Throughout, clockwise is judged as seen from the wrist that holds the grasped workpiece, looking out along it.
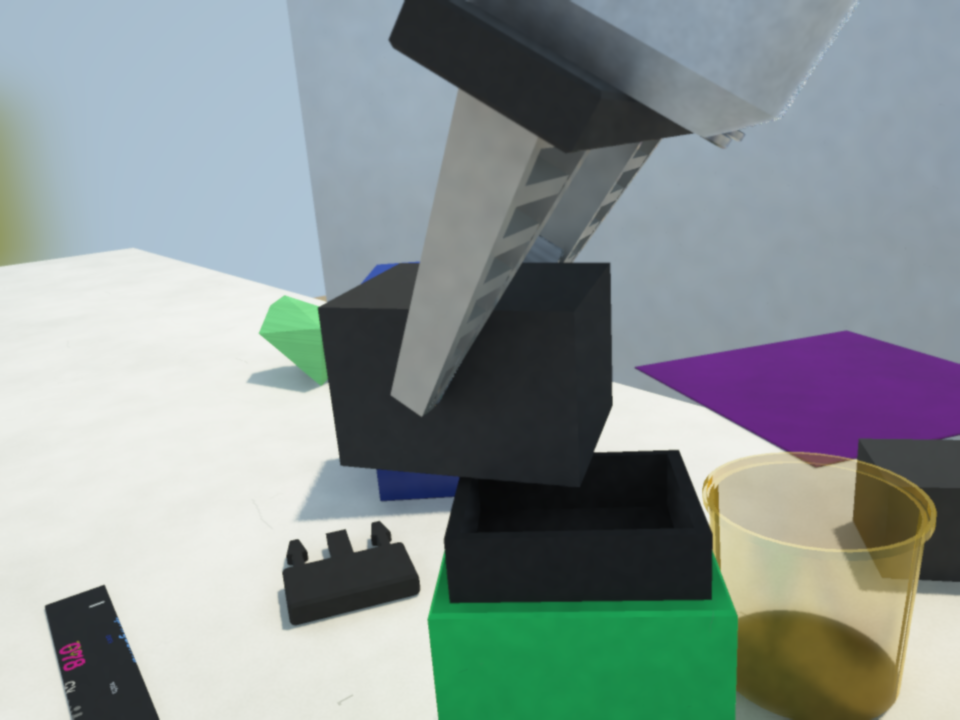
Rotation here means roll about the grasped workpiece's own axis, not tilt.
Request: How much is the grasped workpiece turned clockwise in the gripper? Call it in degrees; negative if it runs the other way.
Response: -3

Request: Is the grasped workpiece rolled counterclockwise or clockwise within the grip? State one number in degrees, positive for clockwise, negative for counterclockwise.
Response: -3
